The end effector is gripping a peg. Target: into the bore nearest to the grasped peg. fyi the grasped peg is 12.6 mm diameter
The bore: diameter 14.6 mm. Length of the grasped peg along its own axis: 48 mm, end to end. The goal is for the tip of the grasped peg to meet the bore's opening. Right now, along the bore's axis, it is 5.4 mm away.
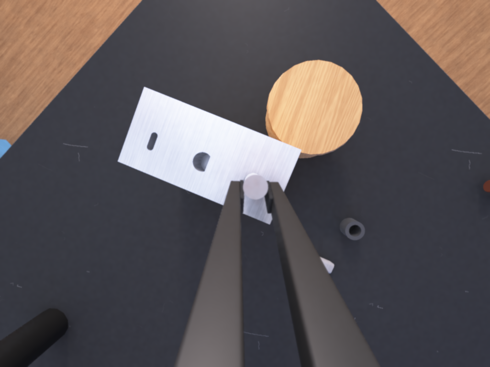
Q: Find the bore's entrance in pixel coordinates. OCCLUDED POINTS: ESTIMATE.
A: (253, 182)

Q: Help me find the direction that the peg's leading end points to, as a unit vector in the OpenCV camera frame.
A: [0.01, -0.06, 1.00]

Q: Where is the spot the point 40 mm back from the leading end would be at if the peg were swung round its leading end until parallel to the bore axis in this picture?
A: (251, 185)

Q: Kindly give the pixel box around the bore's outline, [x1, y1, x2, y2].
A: [243, 172, 263, 192]

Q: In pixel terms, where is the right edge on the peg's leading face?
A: (262, 181)

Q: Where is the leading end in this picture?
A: (253, 181)

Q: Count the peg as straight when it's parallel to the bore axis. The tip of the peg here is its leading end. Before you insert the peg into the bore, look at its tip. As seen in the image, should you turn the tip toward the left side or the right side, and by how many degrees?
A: The right side, 3 degrees

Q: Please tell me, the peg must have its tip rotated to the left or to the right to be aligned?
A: To the right.

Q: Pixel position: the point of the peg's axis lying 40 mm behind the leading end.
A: (255, 185)

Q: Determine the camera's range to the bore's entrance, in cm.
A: 16.9 cm

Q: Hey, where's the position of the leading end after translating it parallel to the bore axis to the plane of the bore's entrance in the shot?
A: (253, 181)

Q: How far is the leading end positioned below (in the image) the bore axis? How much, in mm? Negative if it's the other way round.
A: -1.0
